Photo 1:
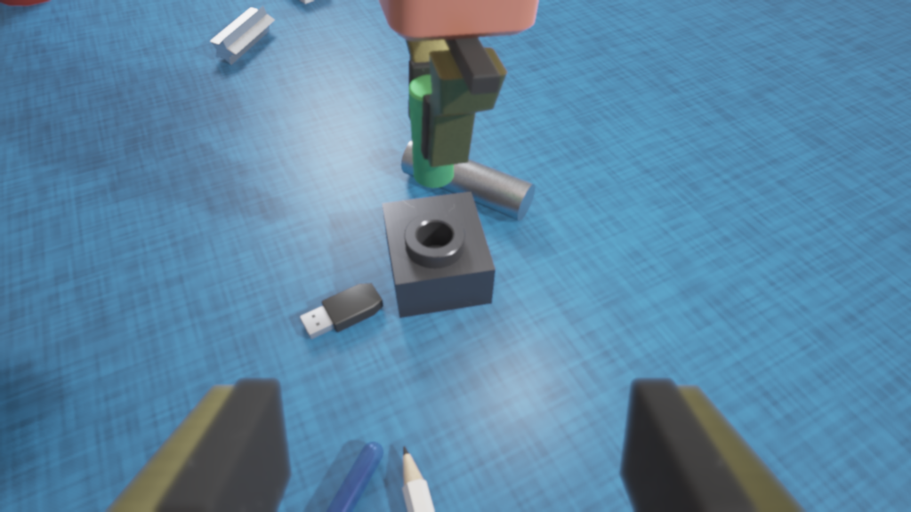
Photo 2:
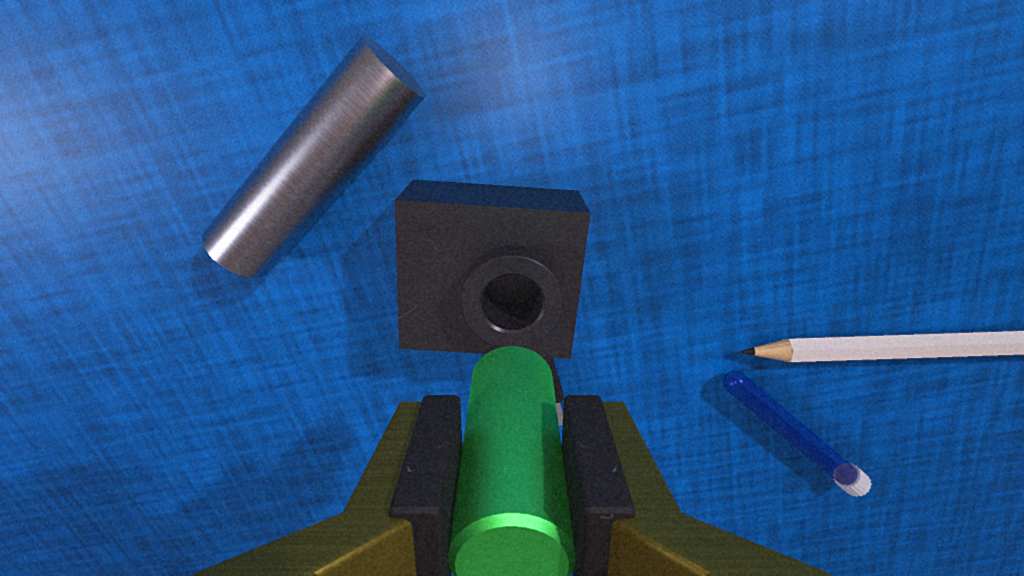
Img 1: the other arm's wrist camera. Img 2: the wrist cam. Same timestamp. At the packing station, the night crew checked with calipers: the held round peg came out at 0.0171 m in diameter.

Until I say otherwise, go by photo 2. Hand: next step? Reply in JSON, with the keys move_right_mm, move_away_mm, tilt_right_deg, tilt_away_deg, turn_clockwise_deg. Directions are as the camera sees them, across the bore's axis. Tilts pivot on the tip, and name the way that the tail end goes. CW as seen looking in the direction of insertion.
{"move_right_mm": 0.0, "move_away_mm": 0.1, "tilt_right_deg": 0, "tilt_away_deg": 0, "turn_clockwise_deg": 0}
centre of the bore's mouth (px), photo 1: [434, 233]
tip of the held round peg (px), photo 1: [433, 175]
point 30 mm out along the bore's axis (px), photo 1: [433, 186]
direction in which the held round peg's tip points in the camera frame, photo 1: [-0.01, 0.65, 0.76]
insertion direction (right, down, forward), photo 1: [-0.01, 0.65, 0.76]
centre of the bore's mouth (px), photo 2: [512, 304]
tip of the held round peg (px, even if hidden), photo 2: [512, 378]
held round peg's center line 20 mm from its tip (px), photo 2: [512, 443]
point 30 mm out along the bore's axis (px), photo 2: [512, 362]
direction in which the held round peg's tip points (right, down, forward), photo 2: [0.00, -0.41, 0.91]
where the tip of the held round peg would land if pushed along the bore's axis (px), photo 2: [512, 304]
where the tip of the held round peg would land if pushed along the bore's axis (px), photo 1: [434, 233]
